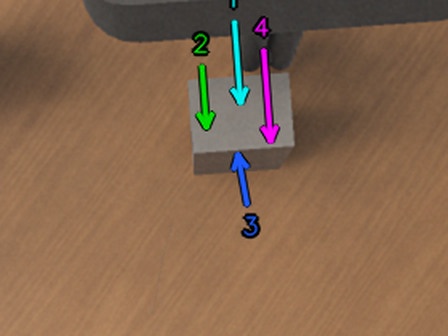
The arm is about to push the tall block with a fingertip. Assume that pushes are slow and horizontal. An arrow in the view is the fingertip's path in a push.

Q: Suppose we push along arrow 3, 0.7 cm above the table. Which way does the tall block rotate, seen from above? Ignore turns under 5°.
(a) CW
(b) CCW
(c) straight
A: c
